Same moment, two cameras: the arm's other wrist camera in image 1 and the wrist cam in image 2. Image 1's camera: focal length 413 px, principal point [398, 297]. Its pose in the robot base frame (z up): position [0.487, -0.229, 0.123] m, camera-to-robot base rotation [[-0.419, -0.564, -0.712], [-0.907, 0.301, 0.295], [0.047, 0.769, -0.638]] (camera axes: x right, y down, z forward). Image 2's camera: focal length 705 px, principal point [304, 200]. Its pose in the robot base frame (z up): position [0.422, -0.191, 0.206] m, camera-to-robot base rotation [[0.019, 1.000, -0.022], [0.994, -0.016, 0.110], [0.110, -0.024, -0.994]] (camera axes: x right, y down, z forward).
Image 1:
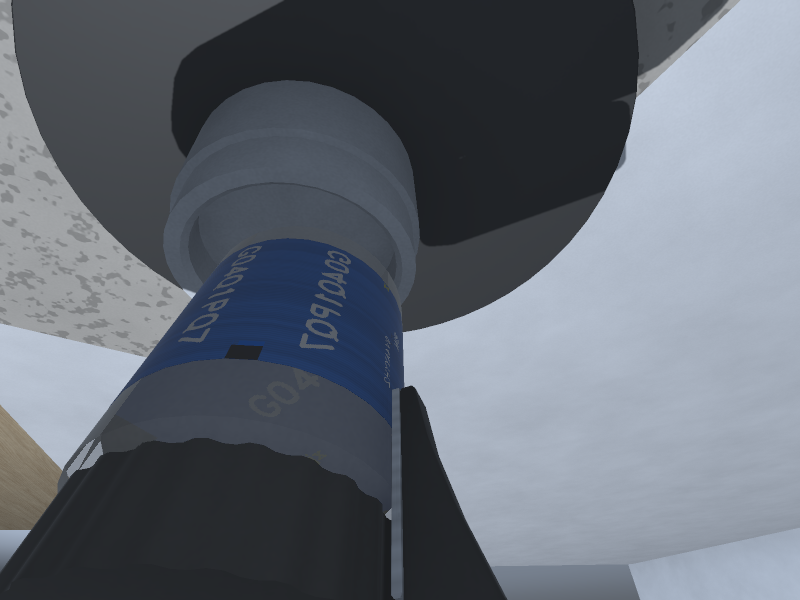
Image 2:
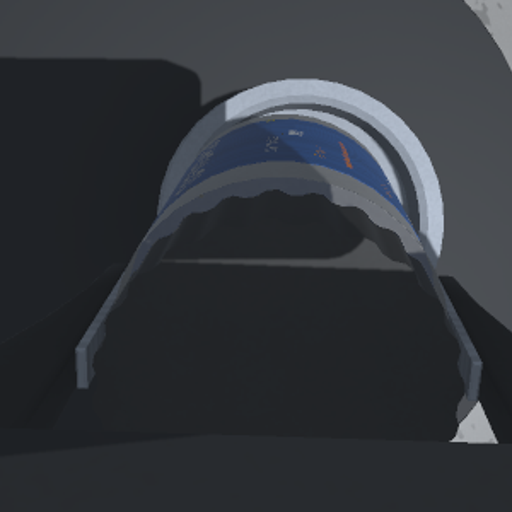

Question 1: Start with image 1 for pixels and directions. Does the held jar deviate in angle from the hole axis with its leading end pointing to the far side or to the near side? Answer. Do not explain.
far side
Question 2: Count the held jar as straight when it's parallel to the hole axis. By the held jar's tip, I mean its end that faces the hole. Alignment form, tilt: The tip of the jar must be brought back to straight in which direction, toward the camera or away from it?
The tip must be brought back 17° toward the camera.
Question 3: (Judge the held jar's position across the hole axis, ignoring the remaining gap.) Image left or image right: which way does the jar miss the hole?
Image right
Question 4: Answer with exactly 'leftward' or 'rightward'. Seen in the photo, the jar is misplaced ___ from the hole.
rightward
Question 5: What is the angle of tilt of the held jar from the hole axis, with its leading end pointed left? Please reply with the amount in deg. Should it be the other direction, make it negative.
-7
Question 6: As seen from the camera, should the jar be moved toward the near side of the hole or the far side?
far
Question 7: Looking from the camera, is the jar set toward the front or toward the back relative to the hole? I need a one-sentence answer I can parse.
It is set toward the front.
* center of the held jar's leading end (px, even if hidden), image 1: [309, 309]
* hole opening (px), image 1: [296, 273]
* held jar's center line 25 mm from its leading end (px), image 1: [286, 382]
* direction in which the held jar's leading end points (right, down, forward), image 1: [-0.01, -0.54, 0.84]
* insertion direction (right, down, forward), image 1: [-0.05, -0.77, 0.64]
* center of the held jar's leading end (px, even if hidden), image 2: [285, 220]
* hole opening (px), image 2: [305, 220]
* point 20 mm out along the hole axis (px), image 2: [316, 220]
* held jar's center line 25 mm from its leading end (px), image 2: [284, 264]
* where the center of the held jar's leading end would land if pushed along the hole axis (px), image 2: [280, 220]
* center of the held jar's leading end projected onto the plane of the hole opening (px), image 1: [314, 266]
